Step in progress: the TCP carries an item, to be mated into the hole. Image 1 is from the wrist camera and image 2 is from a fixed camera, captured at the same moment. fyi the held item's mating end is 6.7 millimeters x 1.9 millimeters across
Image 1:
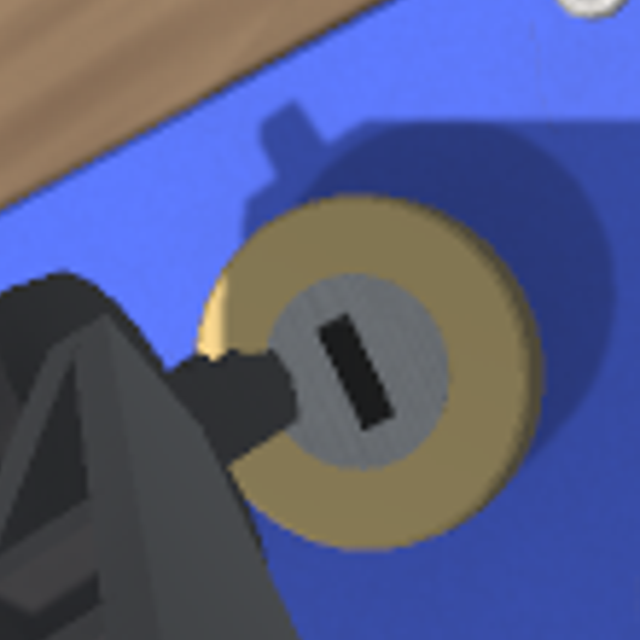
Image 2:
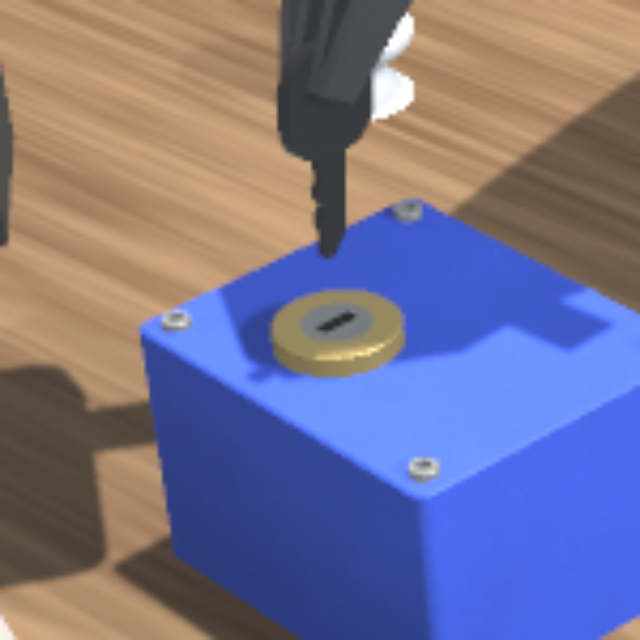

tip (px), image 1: (271, 371)
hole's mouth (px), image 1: (355, 371)
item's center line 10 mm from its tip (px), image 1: (222, 398)
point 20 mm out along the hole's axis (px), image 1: (253, 387)
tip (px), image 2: (326, 255)
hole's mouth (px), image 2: (336, 322)
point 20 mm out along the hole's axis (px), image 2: (325, 221)
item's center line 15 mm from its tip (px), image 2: (326, 174)
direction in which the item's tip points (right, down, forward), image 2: [-0.05, 0.81, 0.59]
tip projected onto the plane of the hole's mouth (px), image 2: (334, 325)
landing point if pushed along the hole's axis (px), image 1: (341, 361)

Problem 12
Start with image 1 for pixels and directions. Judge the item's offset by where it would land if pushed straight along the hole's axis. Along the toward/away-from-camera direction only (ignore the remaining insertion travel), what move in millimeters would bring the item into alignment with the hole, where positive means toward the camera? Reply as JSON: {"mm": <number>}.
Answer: {"mm": 0.9}

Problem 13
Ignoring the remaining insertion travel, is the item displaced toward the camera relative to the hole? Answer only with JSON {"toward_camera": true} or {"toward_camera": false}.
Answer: {"toward_camera": false}

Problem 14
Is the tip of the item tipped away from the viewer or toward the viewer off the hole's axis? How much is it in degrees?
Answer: 2° away

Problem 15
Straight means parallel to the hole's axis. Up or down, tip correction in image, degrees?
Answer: Down 6°

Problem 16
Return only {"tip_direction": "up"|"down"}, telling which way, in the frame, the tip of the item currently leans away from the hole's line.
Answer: {"tip_direction": "up"}

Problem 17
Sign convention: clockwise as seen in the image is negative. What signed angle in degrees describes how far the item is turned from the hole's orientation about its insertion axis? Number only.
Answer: 6

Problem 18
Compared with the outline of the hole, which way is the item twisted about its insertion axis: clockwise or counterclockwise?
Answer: It's twisted counterclockwise.

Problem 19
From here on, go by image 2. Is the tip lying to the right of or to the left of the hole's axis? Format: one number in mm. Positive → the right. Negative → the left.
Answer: -0.4
